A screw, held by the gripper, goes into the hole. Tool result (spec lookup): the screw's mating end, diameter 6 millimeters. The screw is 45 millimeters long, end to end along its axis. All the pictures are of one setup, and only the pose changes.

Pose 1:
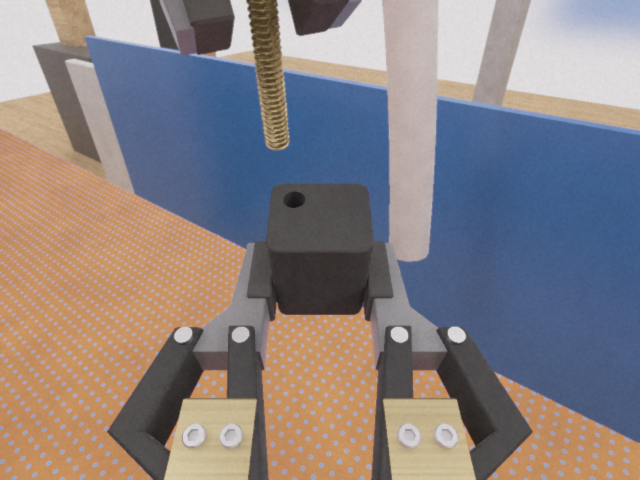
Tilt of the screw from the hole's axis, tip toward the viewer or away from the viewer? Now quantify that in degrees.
0°
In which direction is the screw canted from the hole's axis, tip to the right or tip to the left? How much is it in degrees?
0°
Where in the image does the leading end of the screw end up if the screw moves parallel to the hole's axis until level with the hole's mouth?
(283, 194)
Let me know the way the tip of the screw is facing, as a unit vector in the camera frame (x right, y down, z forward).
[0.00, 0.61, 0.79]
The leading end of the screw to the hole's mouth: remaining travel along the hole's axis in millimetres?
18.3 mm

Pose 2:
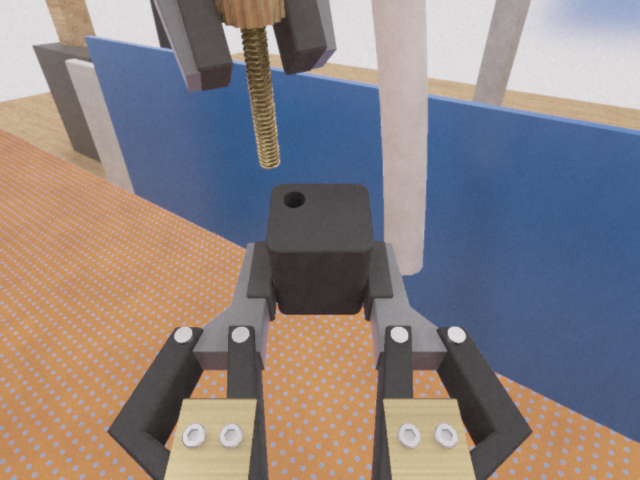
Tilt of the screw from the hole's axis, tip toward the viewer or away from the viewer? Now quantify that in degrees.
Toward, 2°
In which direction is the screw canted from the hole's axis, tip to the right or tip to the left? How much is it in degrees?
0°
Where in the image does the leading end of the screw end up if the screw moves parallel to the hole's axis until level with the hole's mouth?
(271, 176)
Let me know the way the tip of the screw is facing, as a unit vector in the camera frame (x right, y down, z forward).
[0.00, 0.64, 0.77]
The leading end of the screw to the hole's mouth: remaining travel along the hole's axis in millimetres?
5.4 mm

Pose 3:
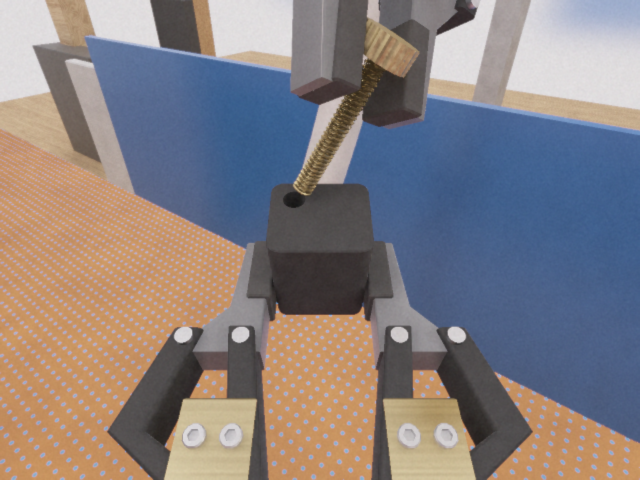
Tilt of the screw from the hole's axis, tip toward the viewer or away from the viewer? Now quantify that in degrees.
Toward, 12°
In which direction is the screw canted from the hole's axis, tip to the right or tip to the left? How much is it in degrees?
Left, 30°
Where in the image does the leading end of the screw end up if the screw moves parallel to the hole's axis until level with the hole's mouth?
(302, 193)
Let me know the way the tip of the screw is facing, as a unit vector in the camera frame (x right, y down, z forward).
[-0.48, 0.70, 0.54]
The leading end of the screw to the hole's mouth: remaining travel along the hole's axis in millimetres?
1.5 mm

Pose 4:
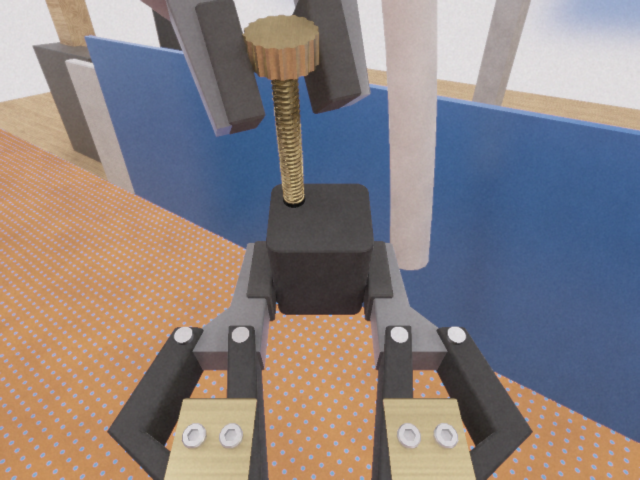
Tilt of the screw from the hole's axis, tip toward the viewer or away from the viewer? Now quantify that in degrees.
0°
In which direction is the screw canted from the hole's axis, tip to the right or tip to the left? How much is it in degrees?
0°
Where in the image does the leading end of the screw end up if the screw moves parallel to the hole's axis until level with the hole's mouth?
(294, 199)
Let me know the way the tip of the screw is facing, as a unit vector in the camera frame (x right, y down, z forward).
[0.00, 0.61, 0.79]
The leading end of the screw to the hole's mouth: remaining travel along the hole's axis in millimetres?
1.1 mm

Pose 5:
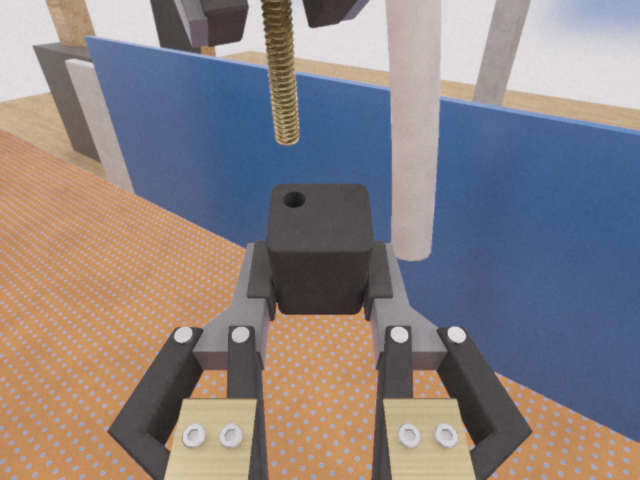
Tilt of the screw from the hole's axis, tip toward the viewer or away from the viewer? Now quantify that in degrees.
0°
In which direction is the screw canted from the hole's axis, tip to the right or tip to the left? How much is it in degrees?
0°
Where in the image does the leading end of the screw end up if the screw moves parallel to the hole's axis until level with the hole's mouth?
(292, 195)
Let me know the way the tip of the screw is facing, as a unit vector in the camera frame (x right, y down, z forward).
[0.00, 0.61, 0.79]
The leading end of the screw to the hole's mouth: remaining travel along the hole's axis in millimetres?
19.9 mm

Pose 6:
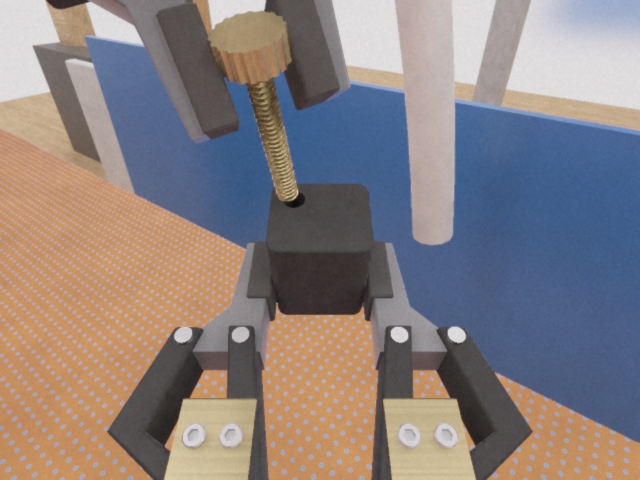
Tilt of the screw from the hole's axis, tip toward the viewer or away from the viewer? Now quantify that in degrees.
Away, 3°
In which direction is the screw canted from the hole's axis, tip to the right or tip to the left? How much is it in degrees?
Right, 6°
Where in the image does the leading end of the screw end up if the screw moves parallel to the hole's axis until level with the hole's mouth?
(288, 201)
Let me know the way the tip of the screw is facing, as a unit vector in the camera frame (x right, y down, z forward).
[0.09, 0.55, 0.83]
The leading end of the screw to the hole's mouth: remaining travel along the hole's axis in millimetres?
3.0 mm

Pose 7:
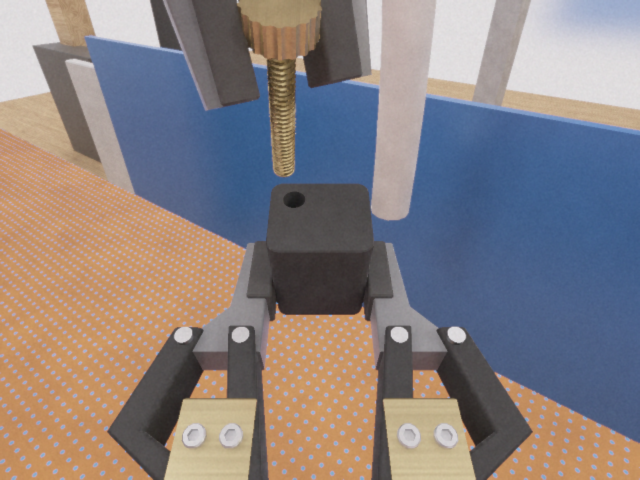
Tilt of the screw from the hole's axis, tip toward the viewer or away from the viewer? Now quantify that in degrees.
Away, 10°
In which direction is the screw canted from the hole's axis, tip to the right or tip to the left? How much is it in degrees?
Left, 3°
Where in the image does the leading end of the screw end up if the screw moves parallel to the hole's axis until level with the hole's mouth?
(286, 189)
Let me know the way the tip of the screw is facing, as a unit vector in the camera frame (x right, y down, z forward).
[-0.07, 0.47, 0.88]
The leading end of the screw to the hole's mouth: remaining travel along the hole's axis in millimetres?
7.9 mm

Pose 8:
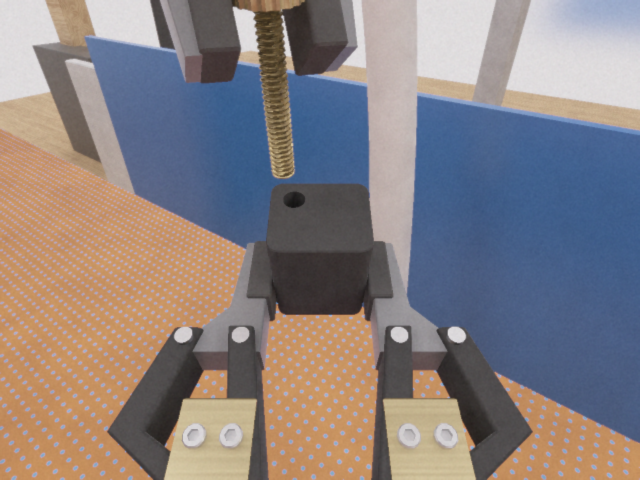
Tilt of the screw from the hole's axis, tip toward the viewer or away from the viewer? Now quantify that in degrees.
Toward, 7°
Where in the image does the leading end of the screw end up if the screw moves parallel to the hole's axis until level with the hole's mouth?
(286, 202)
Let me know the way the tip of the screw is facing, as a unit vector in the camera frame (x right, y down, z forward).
[0.01, 0.70, 0.72]
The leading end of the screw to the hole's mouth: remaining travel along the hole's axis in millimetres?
11.1 mm
